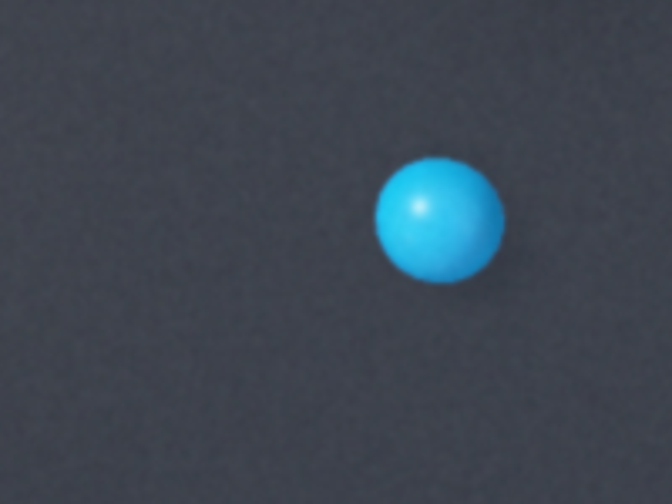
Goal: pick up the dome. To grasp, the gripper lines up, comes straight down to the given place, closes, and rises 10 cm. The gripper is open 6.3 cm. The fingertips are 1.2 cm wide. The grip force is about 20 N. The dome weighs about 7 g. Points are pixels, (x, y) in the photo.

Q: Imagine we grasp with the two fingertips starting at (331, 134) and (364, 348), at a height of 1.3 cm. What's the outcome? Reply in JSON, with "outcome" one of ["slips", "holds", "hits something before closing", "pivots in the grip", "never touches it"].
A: {"outcome": "never touches it"}
